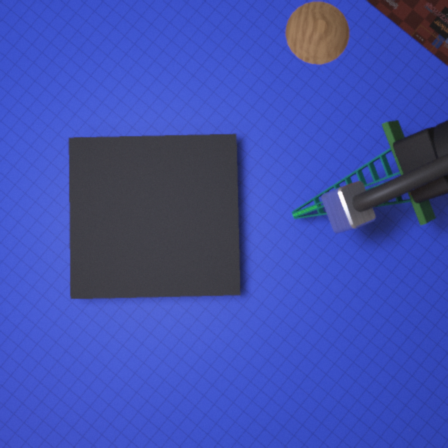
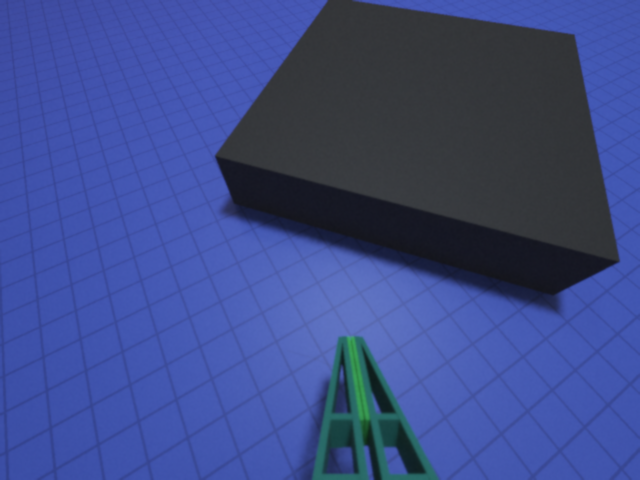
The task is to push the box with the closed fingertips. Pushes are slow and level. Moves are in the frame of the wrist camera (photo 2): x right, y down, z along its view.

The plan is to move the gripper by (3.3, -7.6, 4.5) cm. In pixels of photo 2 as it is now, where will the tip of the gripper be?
(409, 151)

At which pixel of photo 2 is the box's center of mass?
(416, 112)

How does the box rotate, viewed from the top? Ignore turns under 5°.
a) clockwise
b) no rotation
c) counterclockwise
b
